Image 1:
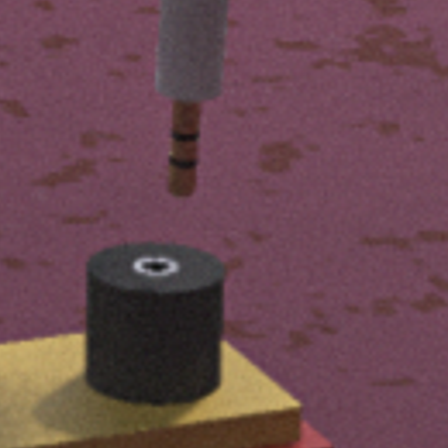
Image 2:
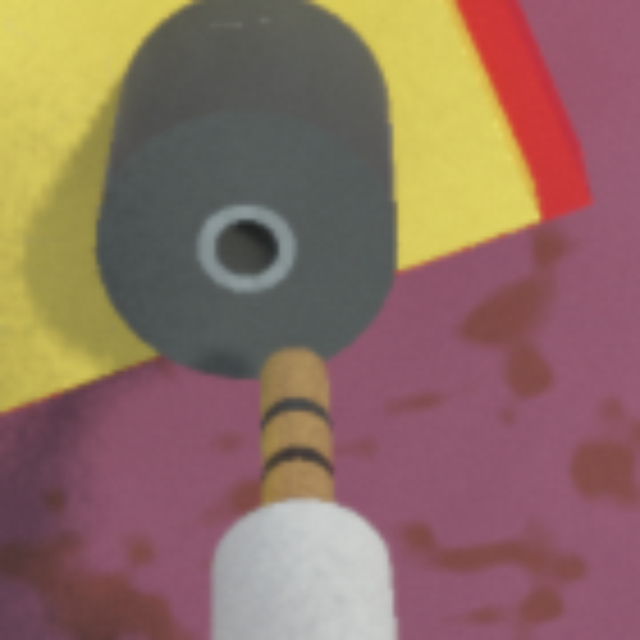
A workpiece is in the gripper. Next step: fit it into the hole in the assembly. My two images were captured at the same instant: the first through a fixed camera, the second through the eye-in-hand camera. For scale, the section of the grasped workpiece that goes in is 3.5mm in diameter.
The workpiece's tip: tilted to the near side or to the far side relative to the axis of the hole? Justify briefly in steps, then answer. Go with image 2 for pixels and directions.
Tip at (293, 369)
10 mm back along its center line: (298, 509)
If it were straight, that would be at (291, 498)
The difference has a component of 10.3 px to the far side
At about 17.7 px/mm, that's 10.3 / 17.7 = 0.6 mm
Its back end leans asin(0.6 / 10) = 3° that way, so its tip points to the near side
Answer: Near side

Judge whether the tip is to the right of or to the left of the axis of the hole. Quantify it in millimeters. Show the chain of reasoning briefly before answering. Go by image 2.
Tip at (293, 369), hole at (246, 247)
Gap along the axis ≈ 9.9 mm
Pushed straight in, it lands at (296, 261)
Its miss has a component of 50.2 px right
Scale that way ≈ 17.64 px/mm
Offset = 50.2 / 17.64 = 2.8 mm
Answer: 2.8 mm right

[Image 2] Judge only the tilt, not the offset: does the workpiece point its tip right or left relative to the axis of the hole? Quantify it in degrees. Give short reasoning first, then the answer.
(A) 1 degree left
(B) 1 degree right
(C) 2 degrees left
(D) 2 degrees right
Tip at (293, 369)
10 mm back along its center line: (298, 509)
If it were straight, that would be at (291, 498)
The difference has a component of 8.2 px right
At about 20.79 px/mm, that's 8.2 / 20.79 = 0.4 mm
Its back end leans asin(0.4 / 10) = 2° that way, so its tip points left
Answer: C

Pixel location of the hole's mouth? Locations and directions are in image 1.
(155, 266)

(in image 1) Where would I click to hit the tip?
(180, 194)

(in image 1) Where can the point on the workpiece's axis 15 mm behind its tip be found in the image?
(189, 81)

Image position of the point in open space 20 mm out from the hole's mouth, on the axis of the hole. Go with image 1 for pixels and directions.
(159, 114)

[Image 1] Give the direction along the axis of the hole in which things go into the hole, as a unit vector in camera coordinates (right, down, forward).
[-0.01, 0.97, 0.26]

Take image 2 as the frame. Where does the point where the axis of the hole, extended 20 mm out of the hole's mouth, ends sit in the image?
(232, 484)

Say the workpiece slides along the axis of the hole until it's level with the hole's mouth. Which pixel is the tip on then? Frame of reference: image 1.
(178, 269)
